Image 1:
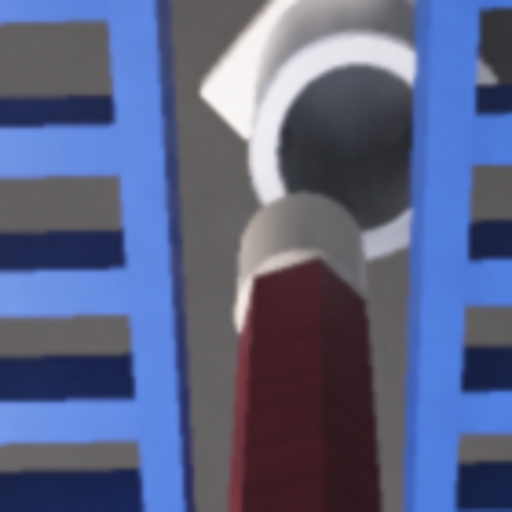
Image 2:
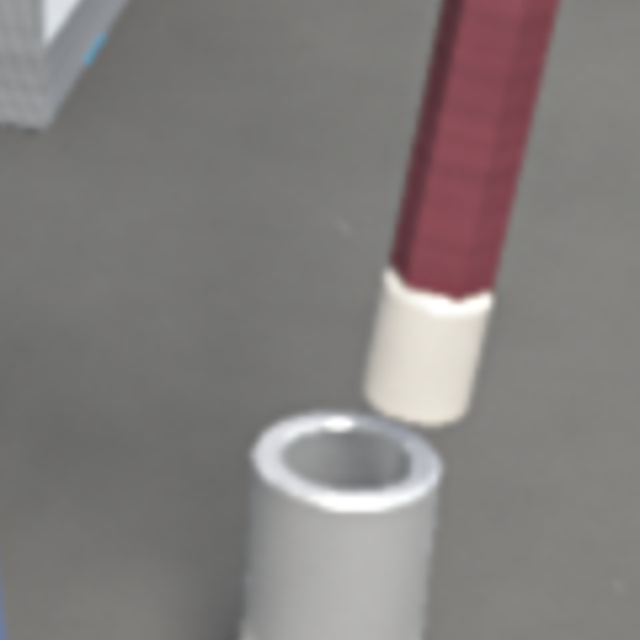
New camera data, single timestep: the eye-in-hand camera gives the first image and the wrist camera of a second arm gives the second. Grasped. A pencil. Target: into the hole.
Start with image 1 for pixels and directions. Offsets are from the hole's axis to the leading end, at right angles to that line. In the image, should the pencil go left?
No
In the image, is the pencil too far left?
Yes
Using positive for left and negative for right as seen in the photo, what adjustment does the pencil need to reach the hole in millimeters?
-4.7 mm
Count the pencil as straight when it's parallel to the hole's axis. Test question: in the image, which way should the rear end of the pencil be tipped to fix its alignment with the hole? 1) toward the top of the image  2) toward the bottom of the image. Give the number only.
1
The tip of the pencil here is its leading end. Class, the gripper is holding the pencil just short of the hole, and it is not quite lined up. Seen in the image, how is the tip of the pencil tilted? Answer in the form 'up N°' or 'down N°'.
up 6°
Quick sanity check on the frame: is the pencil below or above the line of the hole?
Below
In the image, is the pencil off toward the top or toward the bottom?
Bottom
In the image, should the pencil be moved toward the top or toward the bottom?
Top
